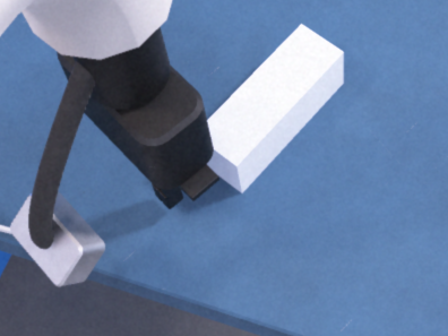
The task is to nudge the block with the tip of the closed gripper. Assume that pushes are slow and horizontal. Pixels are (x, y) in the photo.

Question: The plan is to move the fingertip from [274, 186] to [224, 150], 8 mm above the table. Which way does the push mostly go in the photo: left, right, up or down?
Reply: left

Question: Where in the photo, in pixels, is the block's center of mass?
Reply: [272, 107]

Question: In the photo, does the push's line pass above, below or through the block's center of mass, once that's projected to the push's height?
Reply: Below it

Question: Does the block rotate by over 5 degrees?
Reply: Yes.
